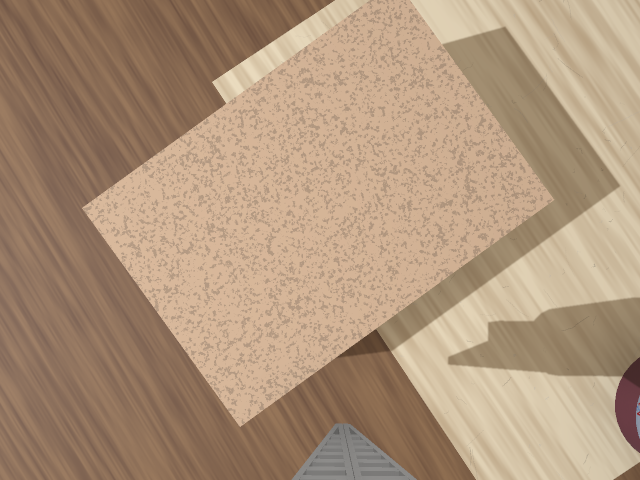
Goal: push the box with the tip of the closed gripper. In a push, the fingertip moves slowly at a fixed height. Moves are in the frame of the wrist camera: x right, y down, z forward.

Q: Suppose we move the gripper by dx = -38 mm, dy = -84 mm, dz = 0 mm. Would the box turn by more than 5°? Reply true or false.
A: true
